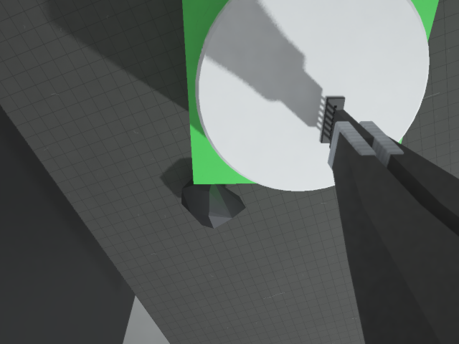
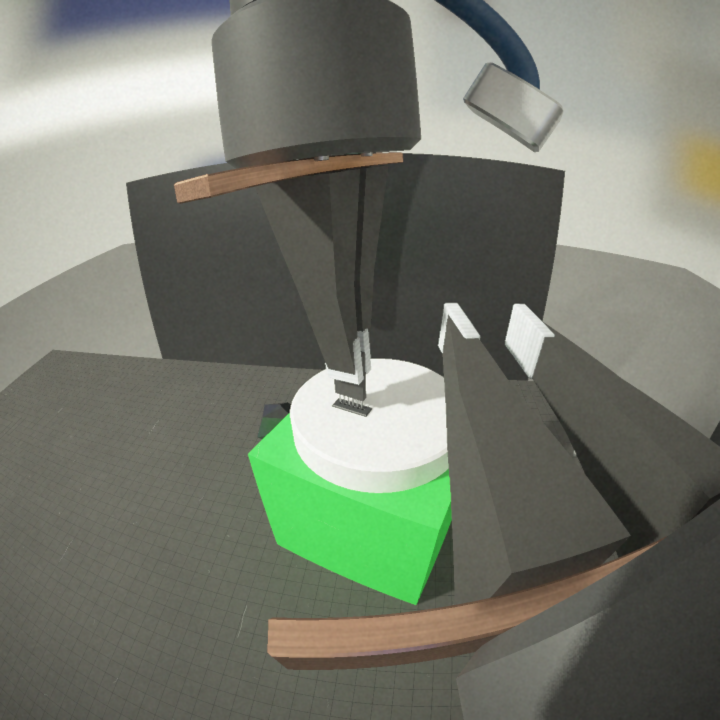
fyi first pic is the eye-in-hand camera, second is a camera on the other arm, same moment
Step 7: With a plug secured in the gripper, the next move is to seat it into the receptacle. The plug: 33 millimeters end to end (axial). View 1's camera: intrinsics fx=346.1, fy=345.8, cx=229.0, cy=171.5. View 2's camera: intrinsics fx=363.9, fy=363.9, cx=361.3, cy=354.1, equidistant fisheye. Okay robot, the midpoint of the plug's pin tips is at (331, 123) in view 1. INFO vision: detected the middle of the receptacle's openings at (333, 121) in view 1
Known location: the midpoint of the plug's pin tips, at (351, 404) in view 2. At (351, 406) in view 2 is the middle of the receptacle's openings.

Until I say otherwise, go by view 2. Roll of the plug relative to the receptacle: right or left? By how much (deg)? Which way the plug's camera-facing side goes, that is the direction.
left, 1°

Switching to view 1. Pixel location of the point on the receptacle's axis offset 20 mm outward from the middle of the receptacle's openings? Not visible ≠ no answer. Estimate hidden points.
(348, 141)

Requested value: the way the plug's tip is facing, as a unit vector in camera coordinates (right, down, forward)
[-0.07, -0.49, 0.87]

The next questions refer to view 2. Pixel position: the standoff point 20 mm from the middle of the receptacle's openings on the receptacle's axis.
(350, 373)

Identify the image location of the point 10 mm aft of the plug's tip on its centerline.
(350, 389)

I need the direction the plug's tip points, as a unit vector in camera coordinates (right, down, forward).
[0.03, 0.84, 0.54]

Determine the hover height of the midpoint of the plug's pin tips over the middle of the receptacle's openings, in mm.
0.2 mm

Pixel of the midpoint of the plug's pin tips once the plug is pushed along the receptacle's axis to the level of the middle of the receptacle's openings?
(351, 404)

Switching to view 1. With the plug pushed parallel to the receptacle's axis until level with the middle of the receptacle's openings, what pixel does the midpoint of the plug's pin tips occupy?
(331, 123)

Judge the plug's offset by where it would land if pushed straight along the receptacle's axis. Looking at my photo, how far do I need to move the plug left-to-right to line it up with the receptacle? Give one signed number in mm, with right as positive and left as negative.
+0.7 mm

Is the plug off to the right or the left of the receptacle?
It's off to the left.
